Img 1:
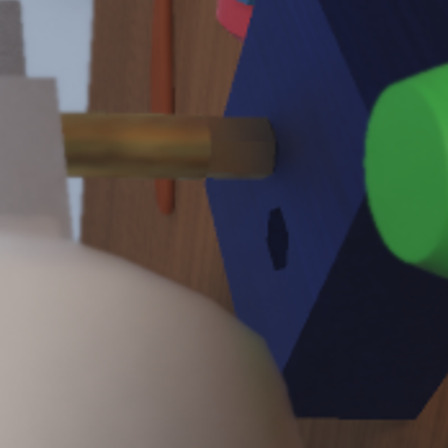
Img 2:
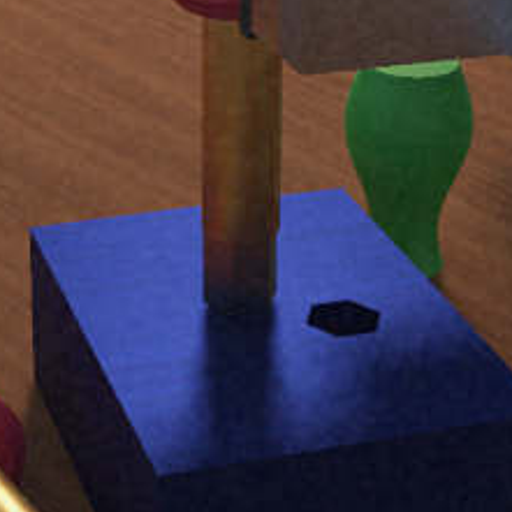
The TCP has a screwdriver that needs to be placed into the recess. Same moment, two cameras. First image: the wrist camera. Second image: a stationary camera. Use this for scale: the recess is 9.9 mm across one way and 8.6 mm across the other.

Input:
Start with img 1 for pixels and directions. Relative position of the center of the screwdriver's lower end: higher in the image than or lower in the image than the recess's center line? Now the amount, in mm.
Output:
Higher, 13 mm
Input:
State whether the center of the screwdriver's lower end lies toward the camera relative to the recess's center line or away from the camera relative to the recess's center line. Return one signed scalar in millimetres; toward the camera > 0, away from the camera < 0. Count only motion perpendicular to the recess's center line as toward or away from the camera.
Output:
-1
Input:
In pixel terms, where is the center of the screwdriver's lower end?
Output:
(268,148)
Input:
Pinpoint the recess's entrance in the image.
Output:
(277,238)
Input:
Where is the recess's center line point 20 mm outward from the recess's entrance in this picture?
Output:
(138,237)
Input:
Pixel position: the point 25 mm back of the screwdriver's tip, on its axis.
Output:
(100,145)
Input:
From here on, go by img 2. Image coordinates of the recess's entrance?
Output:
(343,318)
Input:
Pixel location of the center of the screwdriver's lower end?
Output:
(239,300)
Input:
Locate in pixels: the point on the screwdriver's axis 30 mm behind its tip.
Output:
(242,72)
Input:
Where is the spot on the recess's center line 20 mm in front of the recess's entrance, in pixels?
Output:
(349,168)
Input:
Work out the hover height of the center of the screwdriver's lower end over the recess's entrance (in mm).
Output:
0 mm
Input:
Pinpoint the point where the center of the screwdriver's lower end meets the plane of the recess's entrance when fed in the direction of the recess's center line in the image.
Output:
(239,302)
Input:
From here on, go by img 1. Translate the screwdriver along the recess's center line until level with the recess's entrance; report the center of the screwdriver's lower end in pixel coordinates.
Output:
(270,148)
